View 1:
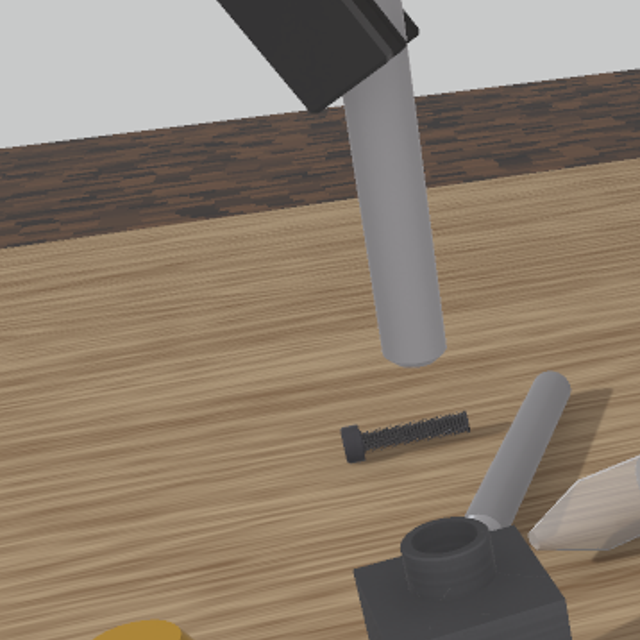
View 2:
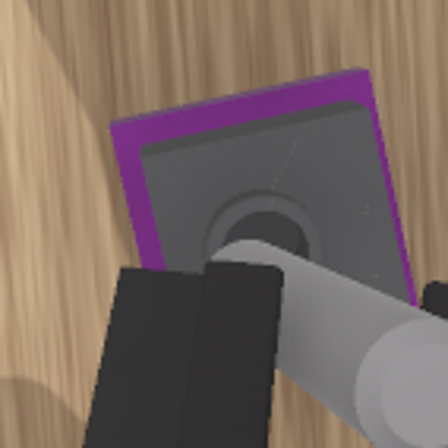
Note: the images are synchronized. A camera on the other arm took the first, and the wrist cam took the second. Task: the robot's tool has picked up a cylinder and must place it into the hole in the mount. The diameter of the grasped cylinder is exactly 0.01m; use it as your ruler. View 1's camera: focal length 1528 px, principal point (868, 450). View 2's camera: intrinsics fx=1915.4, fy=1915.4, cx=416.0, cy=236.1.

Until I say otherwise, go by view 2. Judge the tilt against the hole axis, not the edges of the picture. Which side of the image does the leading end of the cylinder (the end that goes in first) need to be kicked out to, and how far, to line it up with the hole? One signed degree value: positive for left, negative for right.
-6°

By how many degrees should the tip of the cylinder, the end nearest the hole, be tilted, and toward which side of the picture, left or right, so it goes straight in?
6° to the right

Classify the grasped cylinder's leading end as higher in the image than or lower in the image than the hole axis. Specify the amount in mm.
higher, 0.9 mm

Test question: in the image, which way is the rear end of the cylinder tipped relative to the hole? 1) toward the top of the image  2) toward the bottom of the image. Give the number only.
1

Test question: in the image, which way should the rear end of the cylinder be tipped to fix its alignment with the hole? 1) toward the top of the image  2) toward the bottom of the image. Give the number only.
2

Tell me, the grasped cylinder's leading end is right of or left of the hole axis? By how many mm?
left, 4.2 mm

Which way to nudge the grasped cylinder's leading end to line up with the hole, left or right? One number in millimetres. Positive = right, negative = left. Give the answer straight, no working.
4.2
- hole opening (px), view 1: (444, 536)
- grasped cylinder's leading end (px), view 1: (415, 357)
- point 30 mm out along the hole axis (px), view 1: (411, 373)
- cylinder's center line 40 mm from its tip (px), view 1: (381, 117)
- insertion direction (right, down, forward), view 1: [0.05, 0.89, 0.45]
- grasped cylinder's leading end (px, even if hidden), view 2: (246, 284)
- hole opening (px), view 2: (265, 254)
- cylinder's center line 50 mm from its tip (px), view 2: (340, 340)
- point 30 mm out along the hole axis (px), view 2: (284, 290)
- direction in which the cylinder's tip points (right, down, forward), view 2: [-0.24, -0.07, 0.97]
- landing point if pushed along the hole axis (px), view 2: (231, 248)
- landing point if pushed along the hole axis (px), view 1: (448, 524)
